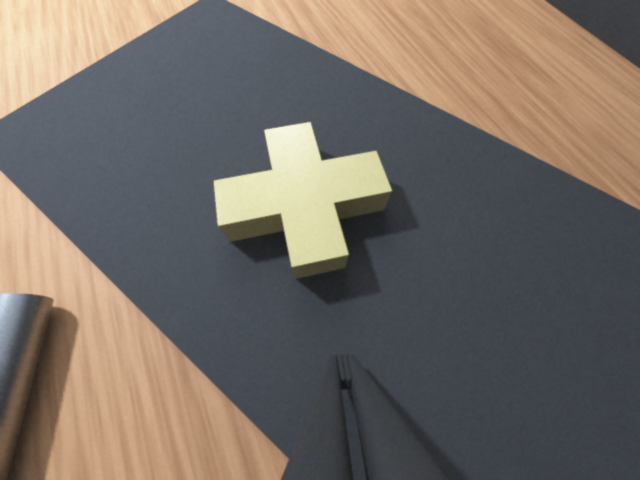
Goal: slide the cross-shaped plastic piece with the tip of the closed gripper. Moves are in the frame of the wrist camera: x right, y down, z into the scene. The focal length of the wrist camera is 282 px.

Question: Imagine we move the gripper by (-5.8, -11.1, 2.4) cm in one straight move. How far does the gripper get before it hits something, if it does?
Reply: About 4.3 cm
